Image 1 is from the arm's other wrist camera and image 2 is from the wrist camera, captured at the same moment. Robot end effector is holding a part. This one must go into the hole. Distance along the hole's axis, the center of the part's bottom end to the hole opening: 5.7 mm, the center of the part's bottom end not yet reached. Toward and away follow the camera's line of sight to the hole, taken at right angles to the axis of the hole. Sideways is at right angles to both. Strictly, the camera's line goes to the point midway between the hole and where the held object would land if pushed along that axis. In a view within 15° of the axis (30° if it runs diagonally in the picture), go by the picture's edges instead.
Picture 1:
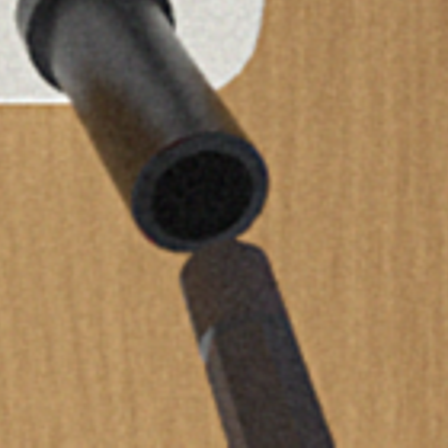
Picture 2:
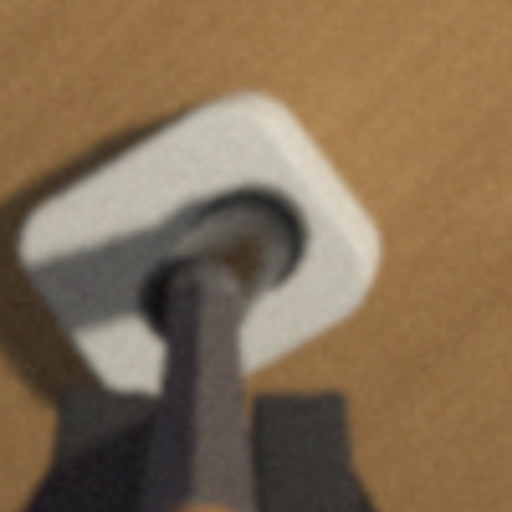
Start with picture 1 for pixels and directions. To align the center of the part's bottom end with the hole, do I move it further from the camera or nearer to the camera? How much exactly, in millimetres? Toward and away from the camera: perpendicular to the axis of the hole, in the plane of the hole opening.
nearer, 4.7 mm

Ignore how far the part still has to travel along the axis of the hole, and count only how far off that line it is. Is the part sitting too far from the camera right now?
Yes

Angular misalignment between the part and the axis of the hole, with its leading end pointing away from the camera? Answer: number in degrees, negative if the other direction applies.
-8

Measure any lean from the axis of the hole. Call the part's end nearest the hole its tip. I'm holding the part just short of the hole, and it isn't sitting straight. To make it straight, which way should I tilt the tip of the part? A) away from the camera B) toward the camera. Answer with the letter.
A

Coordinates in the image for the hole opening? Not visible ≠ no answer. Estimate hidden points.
[202, 196]

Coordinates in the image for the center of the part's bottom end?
[222, 265]

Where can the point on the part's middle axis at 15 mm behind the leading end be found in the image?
[257, 374]

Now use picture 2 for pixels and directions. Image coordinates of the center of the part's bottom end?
[205, 293]

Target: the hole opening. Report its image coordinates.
[189, 305]

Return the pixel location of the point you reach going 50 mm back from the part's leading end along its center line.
[203, 390]

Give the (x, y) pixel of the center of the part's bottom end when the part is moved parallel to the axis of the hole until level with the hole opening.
[215, 283]

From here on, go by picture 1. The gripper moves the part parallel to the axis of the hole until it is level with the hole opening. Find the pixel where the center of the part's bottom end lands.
[204, 237]
